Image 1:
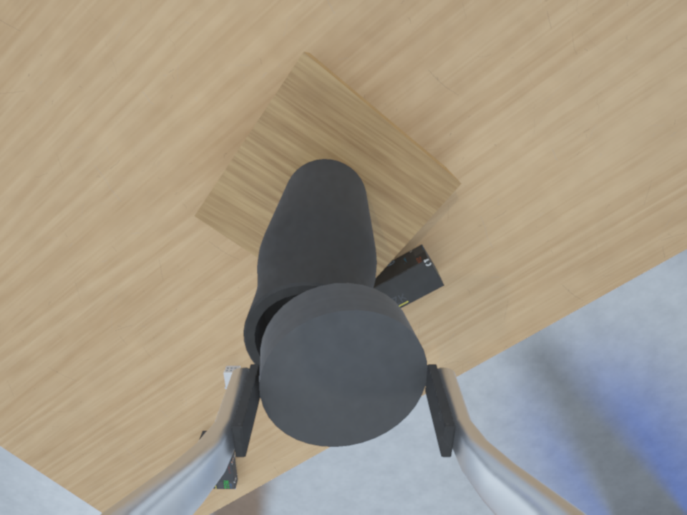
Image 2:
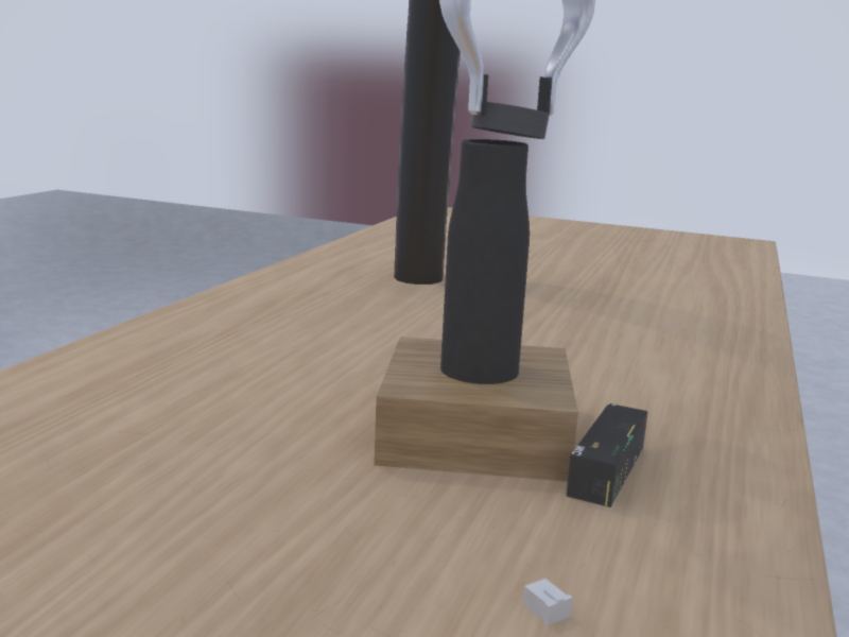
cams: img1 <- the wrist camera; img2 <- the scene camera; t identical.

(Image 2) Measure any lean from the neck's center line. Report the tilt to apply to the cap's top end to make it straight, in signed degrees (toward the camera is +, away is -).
+6°

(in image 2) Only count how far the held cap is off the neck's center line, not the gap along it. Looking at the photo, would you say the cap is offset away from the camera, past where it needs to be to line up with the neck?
Yes

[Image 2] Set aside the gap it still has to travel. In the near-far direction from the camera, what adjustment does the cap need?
Move it nearer the camera.

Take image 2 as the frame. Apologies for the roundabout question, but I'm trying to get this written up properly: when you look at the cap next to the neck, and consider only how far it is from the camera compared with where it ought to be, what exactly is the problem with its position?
It's too far from the camera

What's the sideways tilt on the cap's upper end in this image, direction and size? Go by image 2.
Right, 6°

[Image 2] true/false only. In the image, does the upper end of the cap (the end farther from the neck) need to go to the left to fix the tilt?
true

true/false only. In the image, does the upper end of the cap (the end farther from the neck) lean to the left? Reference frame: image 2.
false

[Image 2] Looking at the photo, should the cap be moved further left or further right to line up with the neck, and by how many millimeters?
Further left, 6.5 mm
